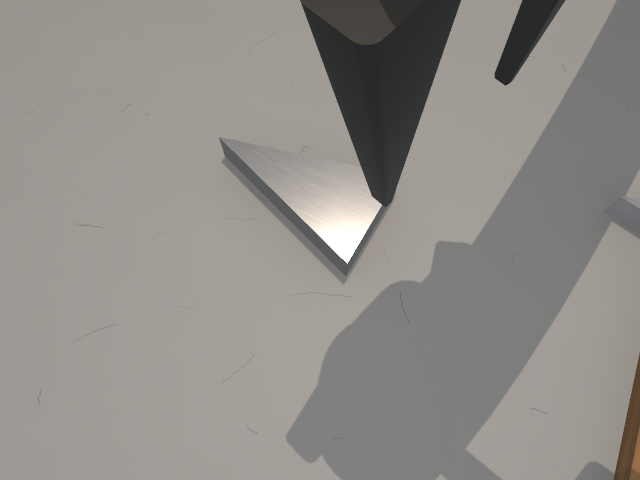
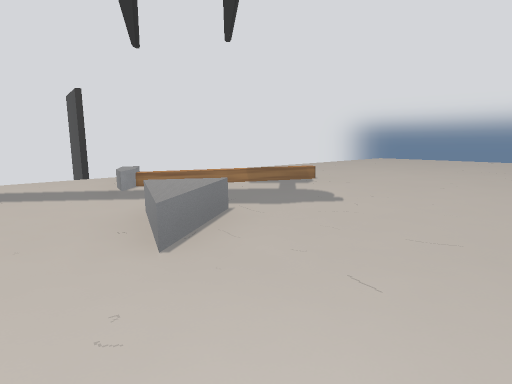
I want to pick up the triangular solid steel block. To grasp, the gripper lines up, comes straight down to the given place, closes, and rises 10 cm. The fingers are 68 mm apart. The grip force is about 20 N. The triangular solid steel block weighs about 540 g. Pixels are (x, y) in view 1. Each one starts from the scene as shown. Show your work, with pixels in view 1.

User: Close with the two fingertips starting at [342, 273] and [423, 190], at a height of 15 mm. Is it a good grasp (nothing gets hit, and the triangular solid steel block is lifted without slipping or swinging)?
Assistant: Way in: clear.
The fingers overlap it by 8 mm from their tips.
They meet a corner or a slope.
That's too steep for friction to hold.
Answer: No.

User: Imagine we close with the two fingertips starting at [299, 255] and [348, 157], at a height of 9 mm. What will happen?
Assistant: Way in: clear.
The fingers overlap it by 14 mm from their tips.
Width at the pads: 43 mm
Once gripped, the pads press on it about 15° from head-on.
Weight: about 540 g
Center of mass: [320, 198], 3 mm horizontally from the middle of where it's gripped
The pads can hold that.
Answer: It's held firmly, and lifts cleanly.

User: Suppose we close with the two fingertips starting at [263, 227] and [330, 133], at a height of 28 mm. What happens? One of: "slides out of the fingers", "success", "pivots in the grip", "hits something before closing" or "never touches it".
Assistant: Way in: clear.
Between the pads: nothing. They close 5 mm short of it.
Answer: never touches it

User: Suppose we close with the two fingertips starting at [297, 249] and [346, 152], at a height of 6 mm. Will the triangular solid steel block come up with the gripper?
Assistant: Way in: clear.
The fingers overlap it by 16 mm from their tips.
Width at the pads: 42 mm
Once gripped, the pads press on it about 15° from head-on.
Weight: about 540 g
Center of mass: [320, 198], 1 mm horizontally from the middle of where it's gripped
The pads can hold that.
Answer: Yes

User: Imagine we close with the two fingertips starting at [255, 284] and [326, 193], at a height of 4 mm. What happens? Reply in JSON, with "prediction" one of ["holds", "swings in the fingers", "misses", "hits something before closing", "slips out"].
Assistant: Way in: a finger hits the triangular solid steel block at [330, 181].
Answer: {"prediction": "hits something before closing"}

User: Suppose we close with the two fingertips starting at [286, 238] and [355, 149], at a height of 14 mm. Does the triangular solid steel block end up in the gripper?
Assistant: Way in: clear.
The fingers overlap it by 9 mm from their tips.
Width at the pads: 41 mm
Once gripped, the pads press on it about 15° from head-on.
Weight: about 540 g
Center of mass: [320, 198], 1 mm horizontally from the middle of where it's gripped
The pads can hold that.
Answer: Yes.

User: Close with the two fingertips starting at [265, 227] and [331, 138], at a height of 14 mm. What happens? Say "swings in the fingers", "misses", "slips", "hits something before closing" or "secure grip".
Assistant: Way in: clear.
The fingers overlap it by 8 mm from their tips.
Width at the pads: 32 mm
Once gripped, the pads press on it about 15° from head-on.
Weight: about 540 g
Center of mass: [320, 198], 15 mm horizontally from the middle of where it's gripped
The pads can hold that.
Answer: secure grip

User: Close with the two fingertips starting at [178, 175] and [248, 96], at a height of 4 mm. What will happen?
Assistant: Way in: clear.
Between the pads: nothing. They close 9 mm to the side of it.
Answer: The fingers miss it, and close on air.
